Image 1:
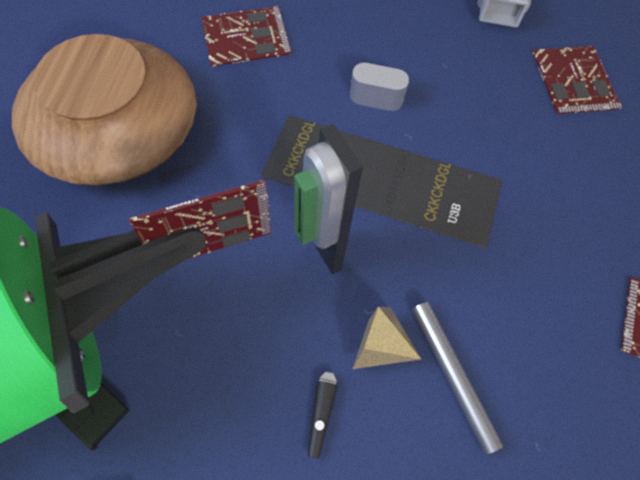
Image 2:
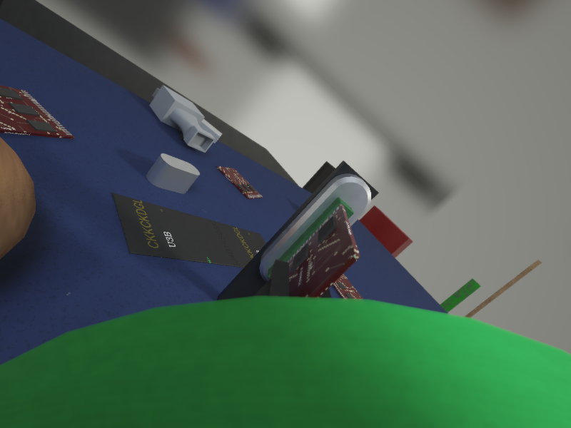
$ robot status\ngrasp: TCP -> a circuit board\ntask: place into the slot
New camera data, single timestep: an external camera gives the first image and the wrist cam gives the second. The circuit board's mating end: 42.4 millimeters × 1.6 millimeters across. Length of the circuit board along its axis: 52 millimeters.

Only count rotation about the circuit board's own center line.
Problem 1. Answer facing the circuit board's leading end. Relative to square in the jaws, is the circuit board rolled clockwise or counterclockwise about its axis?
counterclockwise

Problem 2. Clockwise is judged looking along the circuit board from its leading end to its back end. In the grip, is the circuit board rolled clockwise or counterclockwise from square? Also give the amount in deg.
23° counterclockwise
